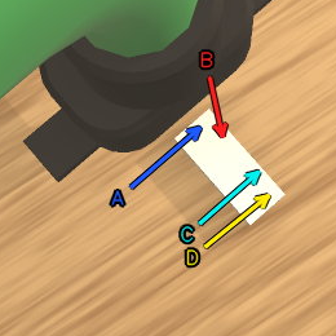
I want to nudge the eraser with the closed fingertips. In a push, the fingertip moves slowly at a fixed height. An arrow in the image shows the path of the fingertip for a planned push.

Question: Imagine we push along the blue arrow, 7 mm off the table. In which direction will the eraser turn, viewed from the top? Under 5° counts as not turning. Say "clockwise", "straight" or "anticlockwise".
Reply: clockwise
